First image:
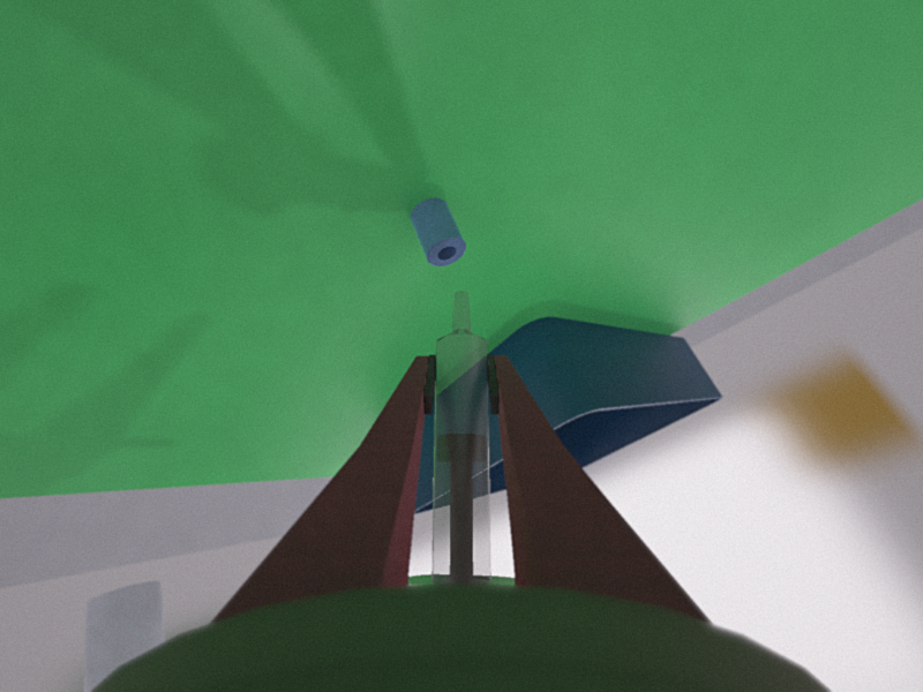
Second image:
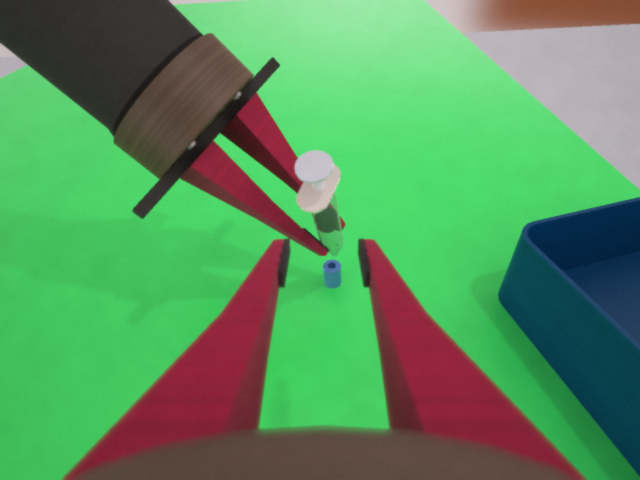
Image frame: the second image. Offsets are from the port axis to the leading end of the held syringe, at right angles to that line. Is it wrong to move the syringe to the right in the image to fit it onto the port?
Yes
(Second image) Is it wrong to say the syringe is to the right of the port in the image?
No
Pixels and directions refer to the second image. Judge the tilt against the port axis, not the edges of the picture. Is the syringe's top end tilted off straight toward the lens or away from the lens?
Toward the lens, 21.1 degrees.
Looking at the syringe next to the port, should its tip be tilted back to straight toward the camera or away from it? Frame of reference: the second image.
Its tip should be tilted back toward the camera.
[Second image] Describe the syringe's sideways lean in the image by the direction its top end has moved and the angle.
Left, 4.9°
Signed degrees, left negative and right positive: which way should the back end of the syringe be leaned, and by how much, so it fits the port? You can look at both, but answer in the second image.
+4.9°
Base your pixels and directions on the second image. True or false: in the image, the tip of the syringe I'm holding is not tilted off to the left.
True
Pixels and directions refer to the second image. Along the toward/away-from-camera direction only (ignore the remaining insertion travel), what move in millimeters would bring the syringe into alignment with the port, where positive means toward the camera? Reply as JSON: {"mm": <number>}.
{"mm": -1.9}
